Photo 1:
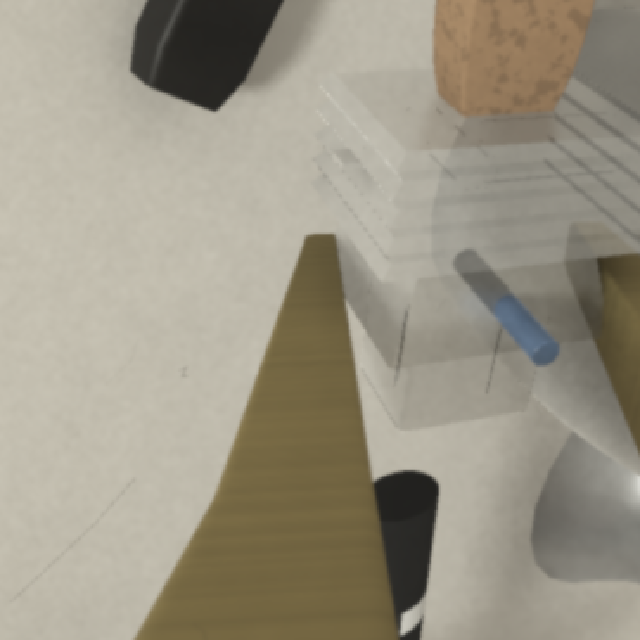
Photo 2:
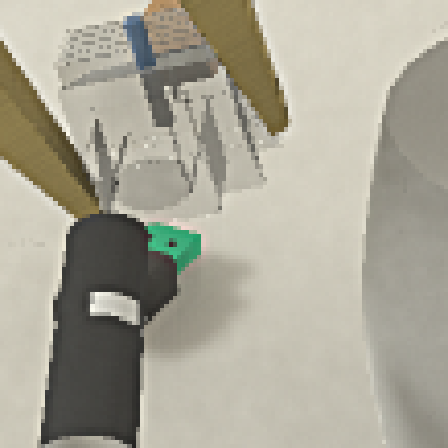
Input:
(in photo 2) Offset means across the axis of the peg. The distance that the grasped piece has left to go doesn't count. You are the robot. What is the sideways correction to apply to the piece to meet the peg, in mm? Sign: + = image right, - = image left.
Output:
-6.5 mm
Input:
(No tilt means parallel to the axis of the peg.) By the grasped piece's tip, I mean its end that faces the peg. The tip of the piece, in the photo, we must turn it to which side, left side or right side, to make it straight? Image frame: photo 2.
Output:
right
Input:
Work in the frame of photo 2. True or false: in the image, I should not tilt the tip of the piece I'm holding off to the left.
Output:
True
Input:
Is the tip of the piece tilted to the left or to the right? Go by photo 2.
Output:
The tip is tilted to the left.
